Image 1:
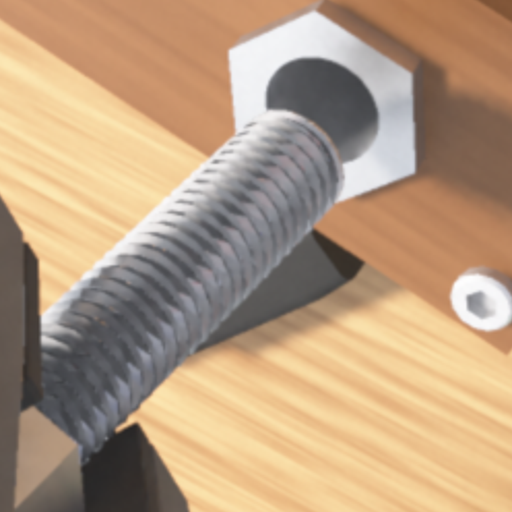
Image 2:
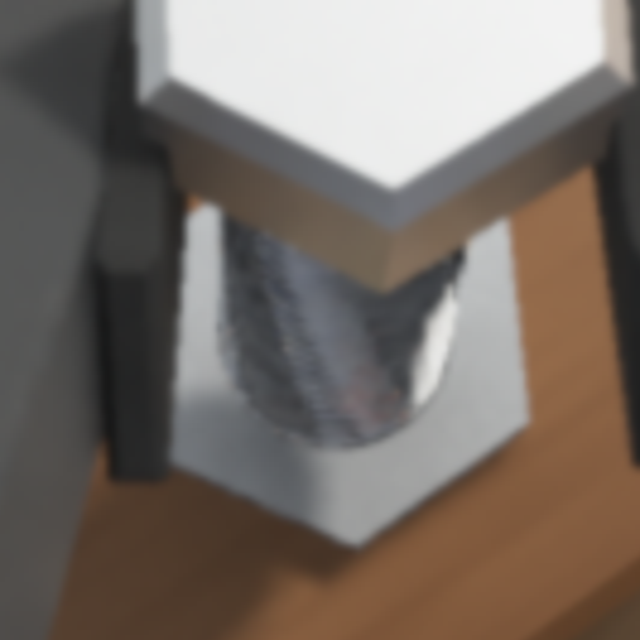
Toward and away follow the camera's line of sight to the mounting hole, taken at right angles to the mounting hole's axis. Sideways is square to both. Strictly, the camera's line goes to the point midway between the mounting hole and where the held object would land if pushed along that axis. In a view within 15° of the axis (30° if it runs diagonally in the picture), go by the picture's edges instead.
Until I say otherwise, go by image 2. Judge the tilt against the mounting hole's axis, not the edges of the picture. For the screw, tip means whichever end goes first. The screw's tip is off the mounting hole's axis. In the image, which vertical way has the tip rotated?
Down
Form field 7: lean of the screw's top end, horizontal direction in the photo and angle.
Right, 2.5°
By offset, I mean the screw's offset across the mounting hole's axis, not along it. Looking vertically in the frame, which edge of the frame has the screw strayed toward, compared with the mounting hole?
The bottom edge
